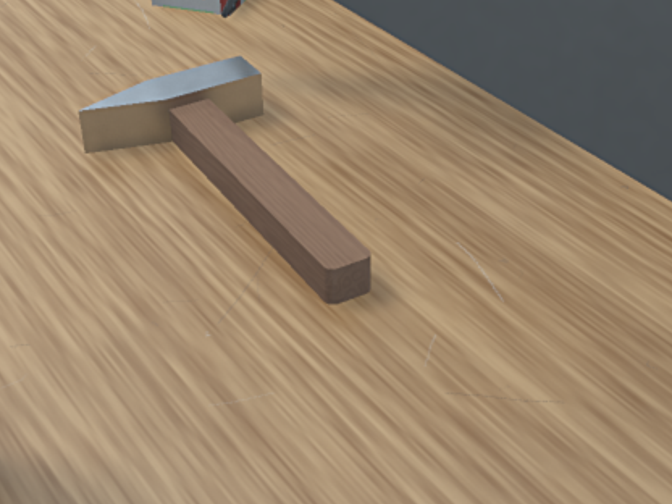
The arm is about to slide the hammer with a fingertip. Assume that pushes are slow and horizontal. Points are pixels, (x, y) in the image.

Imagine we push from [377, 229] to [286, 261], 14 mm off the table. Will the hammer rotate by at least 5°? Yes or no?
Yes
